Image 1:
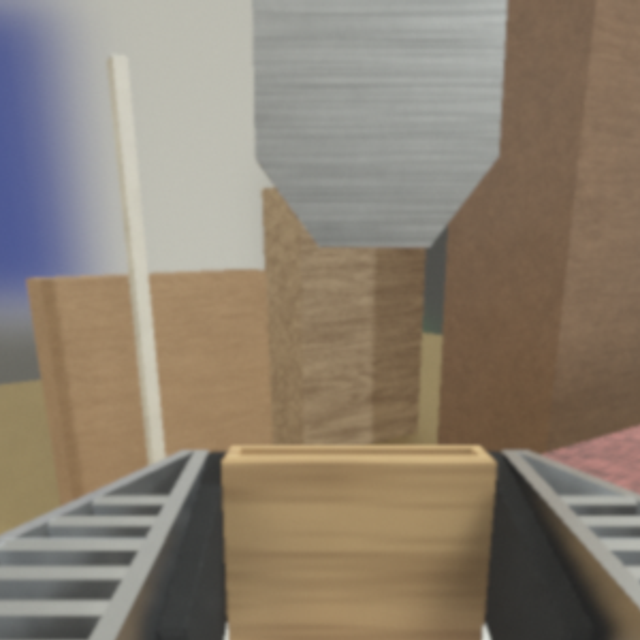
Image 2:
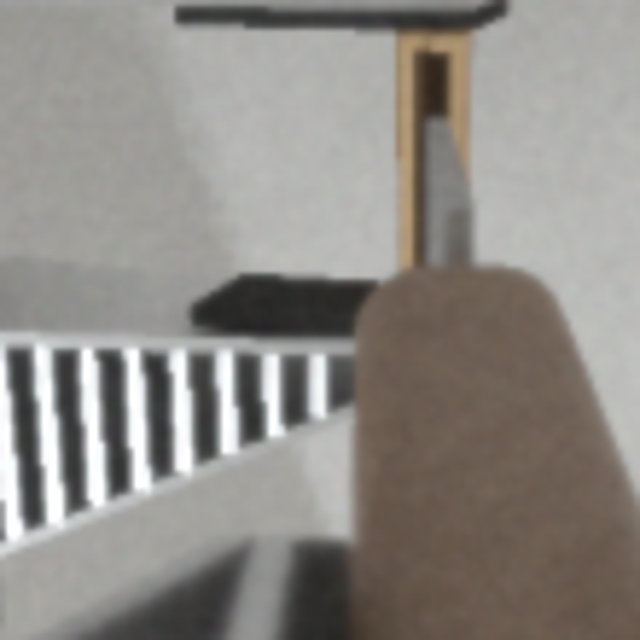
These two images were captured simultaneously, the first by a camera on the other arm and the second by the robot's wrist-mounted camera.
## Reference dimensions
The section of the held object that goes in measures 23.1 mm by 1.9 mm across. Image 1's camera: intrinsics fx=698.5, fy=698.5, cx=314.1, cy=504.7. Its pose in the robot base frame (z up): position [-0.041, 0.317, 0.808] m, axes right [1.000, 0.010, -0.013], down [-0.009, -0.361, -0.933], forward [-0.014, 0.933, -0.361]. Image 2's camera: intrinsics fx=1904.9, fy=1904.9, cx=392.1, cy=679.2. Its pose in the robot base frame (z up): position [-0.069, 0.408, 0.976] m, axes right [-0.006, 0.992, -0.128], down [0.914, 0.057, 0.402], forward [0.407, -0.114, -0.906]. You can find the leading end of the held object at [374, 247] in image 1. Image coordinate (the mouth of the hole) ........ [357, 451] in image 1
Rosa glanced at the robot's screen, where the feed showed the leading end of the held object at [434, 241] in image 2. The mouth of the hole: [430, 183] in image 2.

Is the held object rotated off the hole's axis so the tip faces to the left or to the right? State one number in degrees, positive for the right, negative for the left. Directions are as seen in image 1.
0
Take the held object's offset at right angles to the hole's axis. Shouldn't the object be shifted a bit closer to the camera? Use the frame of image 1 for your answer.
Yes
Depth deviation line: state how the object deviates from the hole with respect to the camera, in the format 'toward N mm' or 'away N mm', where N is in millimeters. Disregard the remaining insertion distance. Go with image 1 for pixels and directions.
away 1.3 mm
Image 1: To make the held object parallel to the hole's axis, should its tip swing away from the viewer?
yes
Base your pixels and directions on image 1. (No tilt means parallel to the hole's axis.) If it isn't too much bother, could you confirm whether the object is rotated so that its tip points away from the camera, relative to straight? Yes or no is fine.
No
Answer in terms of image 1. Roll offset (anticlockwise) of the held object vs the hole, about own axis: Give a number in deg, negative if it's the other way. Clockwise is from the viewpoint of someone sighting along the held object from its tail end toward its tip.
0
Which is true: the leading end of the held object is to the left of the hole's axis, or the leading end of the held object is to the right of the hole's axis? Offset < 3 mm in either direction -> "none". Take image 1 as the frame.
none
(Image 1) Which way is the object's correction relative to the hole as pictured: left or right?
Left
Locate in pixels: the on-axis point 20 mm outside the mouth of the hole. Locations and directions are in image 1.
[361, 249]
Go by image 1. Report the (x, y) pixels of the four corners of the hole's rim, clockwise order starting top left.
[240, 447], [471, 447], [479, 455], [237, 455]
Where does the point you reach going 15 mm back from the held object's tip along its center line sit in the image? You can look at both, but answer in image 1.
[377, 77]
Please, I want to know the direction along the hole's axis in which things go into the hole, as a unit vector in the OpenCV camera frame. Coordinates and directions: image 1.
[0.00, 0.95, 0.30]
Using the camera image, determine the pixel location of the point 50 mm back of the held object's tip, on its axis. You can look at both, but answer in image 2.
[461, 401]
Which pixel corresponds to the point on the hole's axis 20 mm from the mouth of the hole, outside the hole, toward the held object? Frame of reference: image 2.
[420, 224]
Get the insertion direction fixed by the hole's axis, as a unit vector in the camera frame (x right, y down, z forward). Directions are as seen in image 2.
[0.06, -0.42, 0.91]
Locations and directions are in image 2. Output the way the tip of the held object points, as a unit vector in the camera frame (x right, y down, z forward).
[-0.02, -0.42, 0.91]
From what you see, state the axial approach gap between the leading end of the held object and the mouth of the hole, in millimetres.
20.3 mm
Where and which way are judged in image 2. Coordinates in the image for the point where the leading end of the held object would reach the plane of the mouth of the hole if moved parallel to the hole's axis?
[443, 198]
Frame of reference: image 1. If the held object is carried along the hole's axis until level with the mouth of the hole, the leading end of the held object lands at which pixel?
[369, 448]
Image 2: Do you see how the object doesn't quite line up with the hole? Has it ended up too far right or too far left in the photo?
It's ended up too far right.
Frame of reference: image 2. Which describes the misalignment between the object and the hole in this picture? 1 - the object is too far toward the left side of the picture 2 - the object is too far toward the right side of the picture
2
